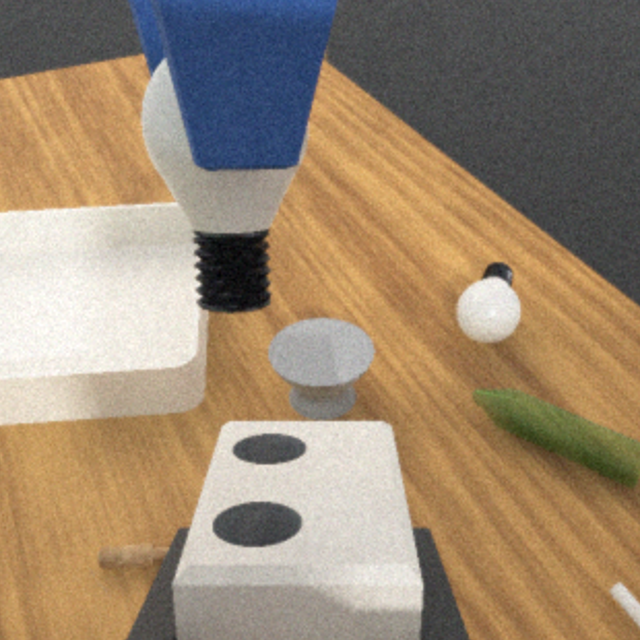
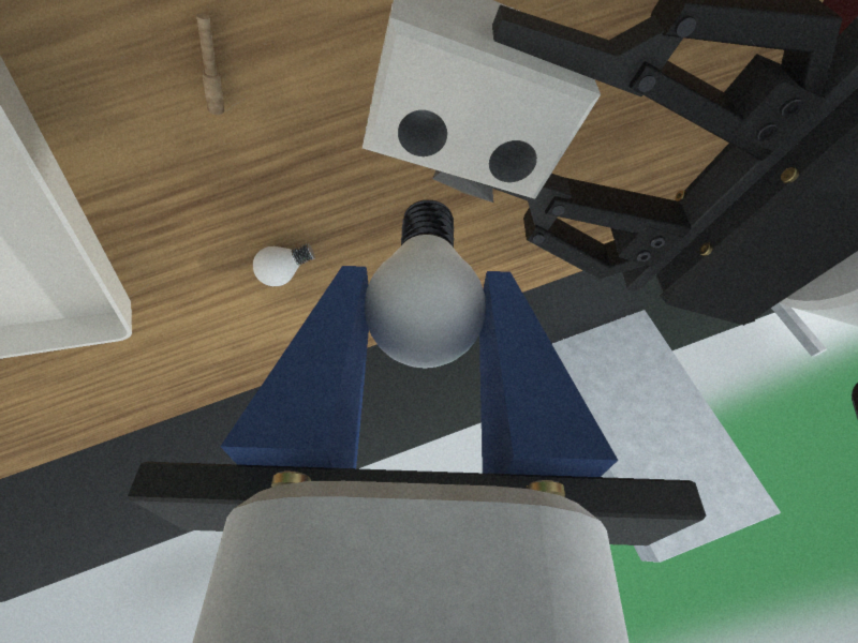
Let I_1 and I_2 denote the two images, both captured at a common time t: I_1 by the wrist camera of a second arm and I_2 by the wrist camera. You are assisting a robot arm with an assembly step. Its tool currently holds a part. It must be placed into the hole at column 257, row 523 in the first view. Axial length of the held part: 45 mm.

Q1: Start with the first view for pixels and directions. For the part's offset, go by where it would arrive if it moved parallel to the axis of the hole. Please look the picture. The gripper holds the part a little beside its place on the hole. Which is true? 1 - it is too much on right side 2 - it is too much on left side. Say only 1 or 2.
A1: 2

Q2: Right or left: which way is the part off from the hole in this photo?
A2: It's off to the left.

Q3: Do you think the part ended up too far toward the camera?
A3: No
